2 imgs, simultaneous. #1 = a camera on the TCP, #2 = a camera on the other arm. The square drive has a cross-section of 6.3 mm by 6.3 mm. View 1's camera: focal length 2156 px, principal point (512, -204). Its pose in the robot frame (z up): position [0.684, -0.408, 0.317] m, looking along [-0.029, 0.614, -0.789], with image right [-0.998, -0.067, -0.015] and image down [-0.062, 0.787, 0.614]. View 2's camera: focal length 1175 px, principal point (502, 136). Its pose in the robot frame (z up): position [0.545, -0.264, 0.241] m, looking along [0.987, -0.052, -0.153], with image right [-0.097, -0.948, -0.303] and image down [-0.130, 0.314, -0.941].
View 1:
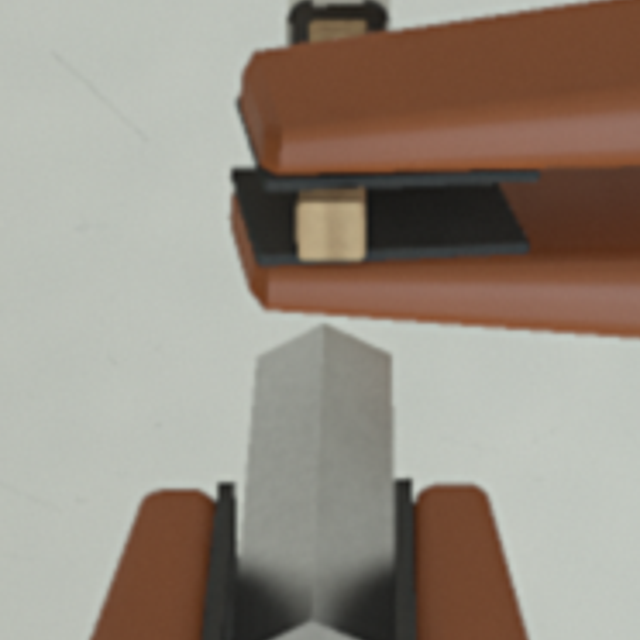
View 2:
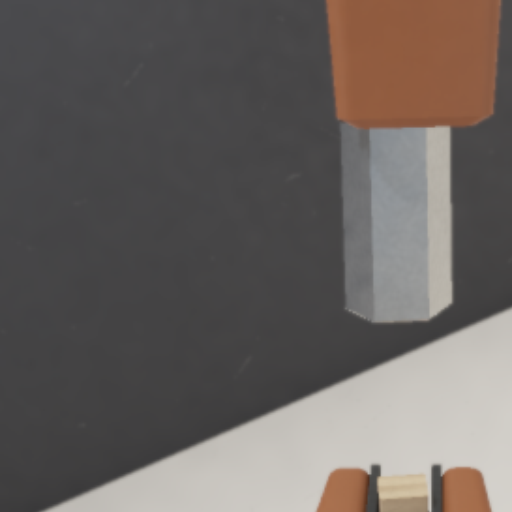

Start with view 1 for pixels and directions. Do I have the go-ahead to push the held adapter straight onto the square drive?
Yes. It's lined up and straight, so guide it straight on.
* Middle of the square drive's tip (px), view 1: (331, 231)
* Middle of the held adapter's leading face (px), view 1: (325, 386)
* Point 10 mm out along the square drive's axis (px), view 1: (328, 290)
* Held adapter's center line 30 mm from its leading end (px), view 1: (315, 635)
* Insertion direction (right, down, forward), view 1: [-0.06, -0.36, 0.93]
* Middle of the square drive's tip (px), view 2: (402, 486)
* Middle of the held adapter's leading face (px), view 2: (399, 307)
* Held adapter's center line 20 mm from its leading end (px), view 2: (396, 153)
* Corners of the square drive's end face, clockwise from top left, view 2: (377, 476), (425, 473), (429, 496), (379, 499)
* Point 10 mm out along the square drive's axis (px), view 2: (401, 414)
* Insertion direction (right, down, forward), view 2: [0.00, 0.98, 0.18]
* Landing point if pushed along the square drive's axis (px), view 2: (402, 486)
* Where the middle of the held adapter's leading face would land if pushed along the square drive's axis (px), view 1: (331, 231)
